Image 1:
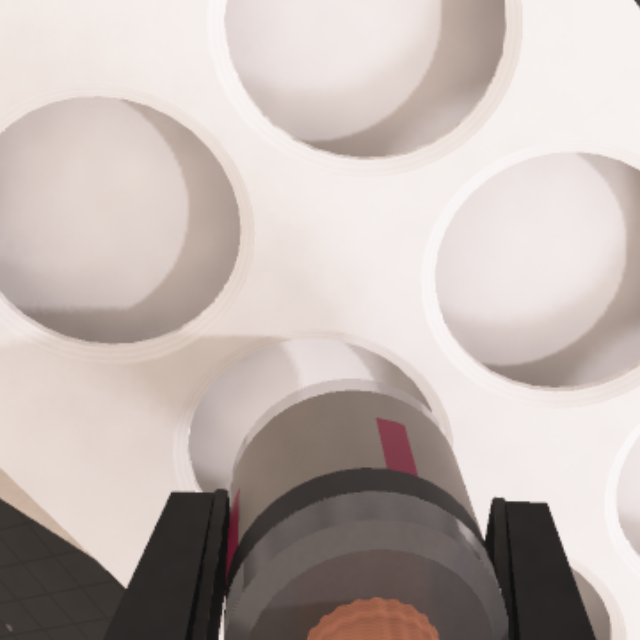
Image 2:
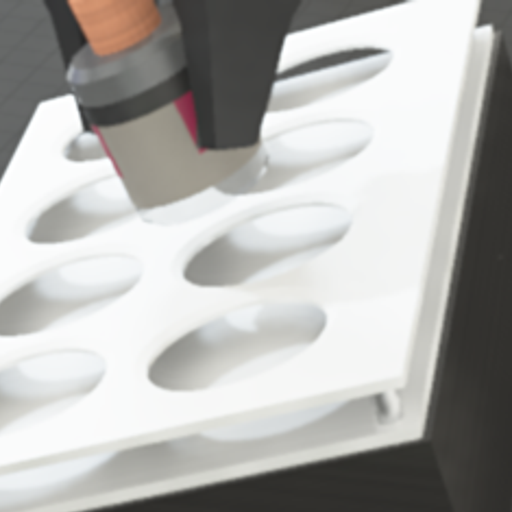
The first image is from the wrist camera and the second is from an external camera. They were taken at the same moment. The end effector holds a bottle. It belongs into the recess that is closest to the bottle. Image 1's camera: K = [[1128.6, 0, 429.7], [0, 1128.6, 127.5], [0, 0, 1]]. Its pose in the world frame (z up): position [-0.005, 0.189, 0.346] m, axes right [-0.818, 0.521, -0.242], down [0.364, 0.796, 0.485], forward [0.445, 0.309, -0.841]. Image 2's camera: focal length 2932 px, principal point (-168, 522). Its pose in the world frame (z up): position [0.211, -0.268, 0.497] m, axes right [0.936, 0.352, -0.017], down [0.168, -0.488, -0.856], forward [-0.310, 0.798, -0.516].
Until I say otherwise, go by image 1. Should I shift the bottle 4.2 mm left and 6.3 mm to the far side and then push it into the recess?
Not yet. Swing the bottle's back end 5° left and 5° to the far side, pivoting on its leading end. Then make that move, and push it straight in.
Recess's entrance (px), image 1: (314, 456)
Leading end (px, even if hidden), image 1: (343, 475)
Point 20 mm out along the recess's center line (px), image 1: (305, 546)
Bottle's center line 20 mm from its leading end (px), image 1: (356, 564)
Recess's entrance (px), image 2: (264, 239)
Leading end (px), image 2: (208, 192)
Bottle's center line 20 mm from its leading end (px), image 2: (165, 108)
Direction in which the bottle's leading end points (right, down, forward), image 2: [0.48, 0.81, 0.35]
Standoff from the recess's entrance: 13.5 mm
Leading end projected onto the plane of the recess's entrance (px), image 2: (228, 251)
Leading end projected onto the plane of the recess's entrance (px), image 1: (346, 419)
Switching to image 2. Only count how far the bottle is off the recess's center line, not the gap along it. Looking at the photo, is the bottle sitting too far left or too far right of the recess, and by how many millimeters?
Too far left, 7.6 mm
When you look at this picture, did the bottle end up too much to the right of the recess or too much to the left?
left
